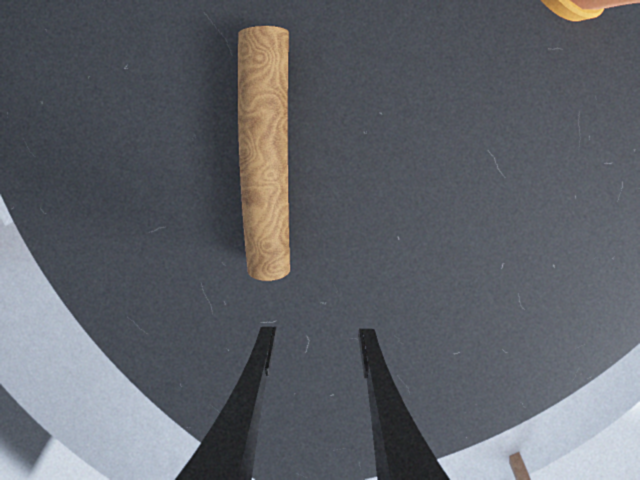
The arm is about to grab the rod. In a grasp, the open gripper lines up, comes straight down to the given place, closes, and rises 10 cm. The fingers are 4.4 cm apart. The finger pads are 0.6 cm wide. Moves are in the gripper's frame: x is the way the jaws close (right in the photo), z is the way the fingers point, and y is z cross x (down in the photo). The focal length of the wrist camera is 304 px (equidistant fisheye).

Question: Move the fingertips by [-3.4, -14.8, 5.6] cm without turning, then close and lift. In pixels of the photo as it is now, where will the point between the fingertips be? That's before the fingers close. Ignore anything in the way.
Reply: [265, 50]

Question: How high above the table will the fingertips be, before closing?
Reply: 1.4 cm

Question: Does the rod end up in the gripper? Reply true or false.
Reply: true
